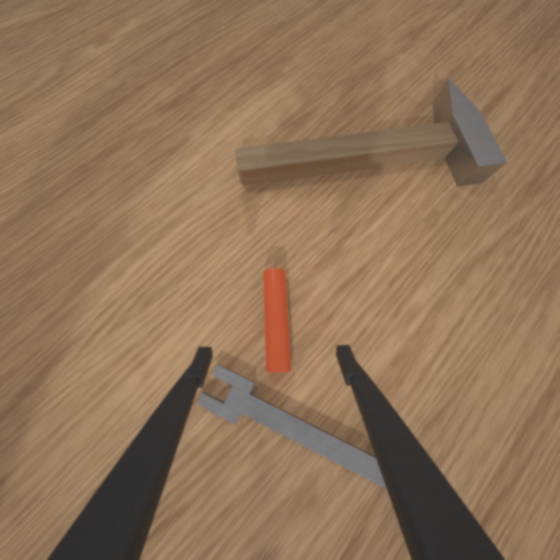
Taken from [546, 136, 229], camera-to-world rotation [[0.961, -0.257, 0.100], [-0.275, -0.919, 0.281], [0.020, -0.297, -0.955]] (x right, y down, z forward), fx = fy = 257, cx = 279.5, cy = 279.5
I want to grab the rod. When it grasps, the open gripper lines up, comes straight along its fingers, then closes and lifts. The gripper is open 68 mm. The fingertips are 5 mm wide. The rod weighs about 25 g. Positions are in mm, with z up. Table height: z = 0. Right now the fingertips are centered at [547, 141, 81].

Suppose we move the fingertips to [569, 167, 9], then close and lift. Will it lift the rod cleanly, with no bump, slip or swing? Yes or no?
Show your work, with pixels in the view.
Open fingertips: [251, 316] and [330, 316]
Their height above the table: 9 mm
Way in: clear.
The fingers overlap it by 17 mm from their tips.
Width at the pads: 20 mm
Once gripped, the pads press on it head-on.
Weight: about 25 g
Center of mass: [276, 318]
The pads can hold that.
Answer: Yes
